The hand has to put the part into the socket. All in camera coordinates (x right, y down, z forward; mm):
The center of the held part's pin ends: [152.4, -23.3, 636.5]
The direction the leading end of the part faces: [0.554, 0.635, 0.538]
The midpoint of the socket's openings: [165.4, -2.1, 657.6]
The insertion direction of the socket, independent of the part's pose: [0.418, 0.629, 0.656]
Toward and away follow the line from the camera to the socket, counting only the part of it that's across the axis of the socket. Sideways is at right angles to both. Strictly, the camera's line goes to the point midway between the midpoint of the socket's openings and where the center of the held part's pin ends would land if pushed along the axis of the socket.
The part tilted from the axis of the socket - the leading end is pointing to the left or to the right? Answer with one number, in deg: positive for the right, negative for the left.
9
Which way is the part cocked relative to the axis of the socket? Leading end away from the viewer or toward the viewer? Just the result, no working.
Toward
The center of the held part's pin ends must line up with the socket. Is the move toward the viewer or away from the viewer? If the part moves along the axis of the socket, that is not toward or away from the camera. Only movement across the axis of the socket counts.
Toward
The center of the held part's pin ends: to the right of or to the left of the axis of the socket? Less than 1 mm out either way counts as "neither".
neither
